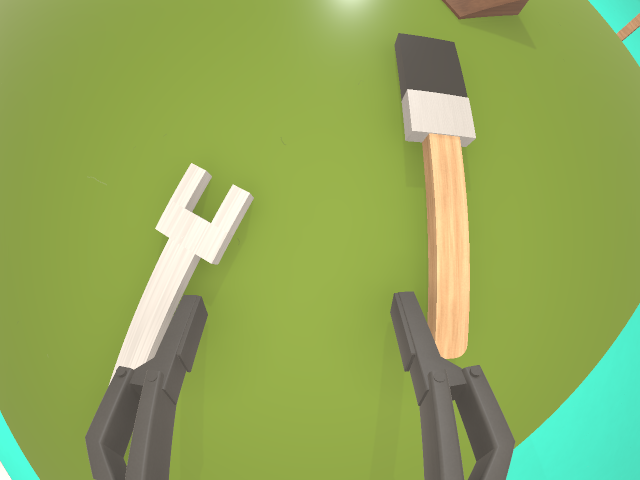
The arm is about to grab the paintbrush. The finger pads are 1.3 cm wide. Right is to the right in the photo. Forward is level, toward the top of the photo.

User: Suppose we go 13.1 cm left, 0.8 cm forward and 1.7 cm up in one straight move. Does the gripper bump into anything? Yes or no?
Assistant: Yes
